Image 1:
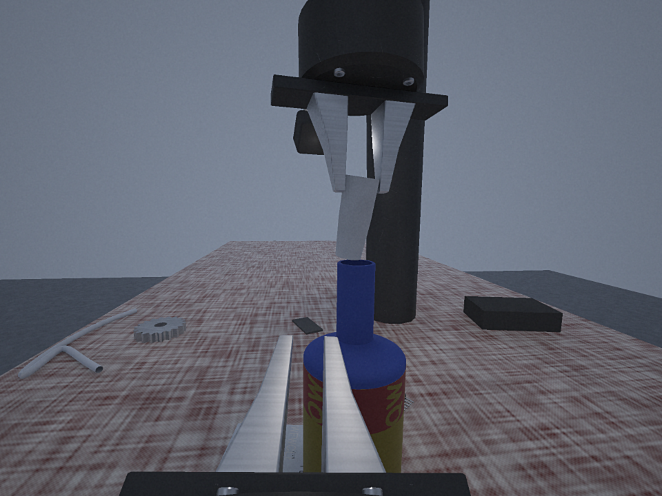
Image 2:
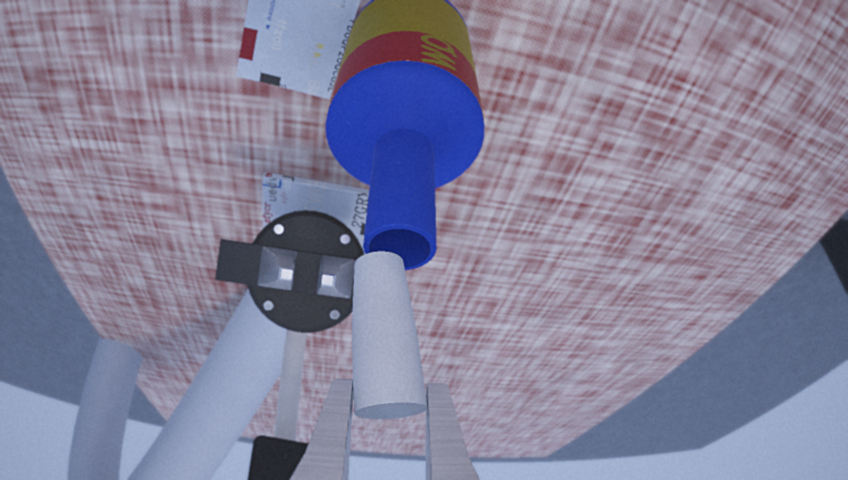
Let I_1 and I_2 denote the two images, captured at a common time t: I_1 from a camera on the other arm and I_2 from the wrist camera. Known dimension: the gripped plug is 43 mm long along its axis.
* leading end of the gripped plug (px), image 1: [348, 256]
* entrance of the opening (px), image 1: [356, 262]
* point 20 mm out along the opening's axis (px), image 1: [357, 227]
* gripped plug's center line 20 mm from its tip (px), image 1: [354, 220]
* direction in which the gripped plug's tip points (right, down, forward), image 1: [-0.16, 0.97, 0.20]
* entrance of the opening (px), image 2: [399, 249]
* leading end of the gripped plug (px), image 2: [379, 264]
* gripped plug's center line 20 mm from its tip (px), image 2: [383, 327]
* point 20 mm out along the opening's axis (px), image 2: [397, 307]
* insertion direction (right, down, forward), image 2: [0.00, -0.76, 0.65]
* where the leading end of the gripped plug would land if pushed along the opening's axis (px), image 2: [379, 253]
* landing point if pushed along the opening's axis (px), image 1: [347, 263]
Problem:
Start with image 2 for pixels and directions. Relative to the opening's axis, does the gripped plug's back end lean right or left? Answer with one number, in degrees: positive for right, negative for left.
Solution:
7
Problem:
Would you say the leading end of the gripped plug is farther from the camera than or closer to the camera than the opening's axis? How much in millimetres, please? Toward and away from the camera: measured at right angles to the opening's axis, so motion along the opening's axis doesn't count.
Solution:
2 mm farther
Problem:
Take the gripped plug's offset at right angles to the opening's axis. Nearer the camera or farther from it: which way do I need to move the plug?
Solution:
Nearer the camera.
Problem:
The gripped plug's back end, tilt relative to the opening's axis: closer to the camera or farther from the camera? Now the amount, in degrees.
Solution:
7° farther
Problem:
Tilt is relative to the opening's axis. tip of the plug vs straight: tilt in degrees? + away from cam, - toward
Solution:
-7°
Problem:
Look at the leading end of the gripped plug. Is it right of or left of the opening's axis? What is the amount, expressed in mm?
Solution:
6 mm left
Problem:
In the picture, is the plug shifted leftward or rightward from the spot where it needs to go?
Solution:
It's shifted leftward.
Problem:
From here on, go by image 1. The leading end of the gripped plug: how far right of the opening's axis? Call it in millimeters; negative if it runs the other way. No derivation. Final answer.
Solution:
-5
